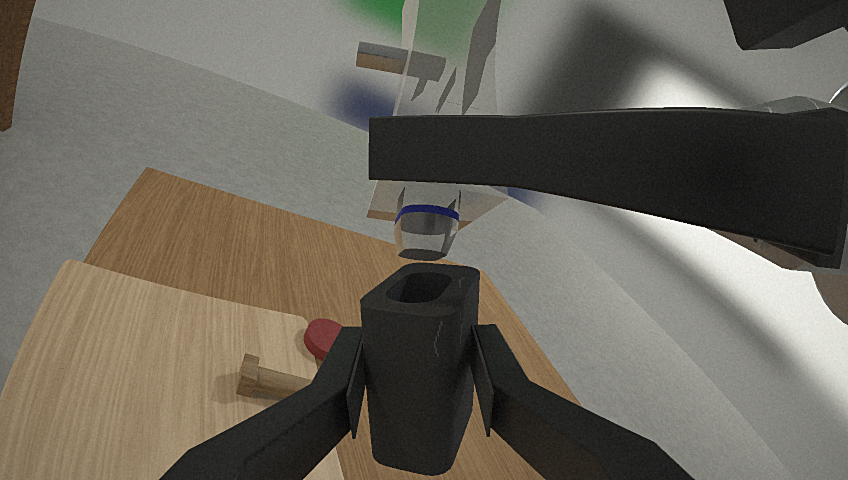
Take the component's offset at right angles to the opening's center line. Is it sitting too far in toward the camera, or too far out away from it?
Too far in toward the camera

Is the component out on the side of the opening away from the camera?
No

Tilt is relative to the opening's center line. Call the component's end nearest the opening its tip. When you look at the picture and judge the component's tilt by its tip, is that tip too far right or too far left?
The tip is too far left.

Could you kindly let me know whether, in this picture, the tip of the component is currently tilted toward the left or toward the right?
The tip is tilted toward the left.

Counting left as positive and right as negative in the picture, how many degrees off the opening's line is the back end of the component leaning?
-6°

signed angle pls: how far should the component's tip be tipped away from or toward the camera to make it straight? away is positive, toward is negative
+23°

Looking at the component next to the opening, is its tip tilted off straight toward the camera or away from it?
Its tip is tilted off toward the camera.

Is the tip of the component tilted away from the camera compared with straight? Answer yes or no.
no
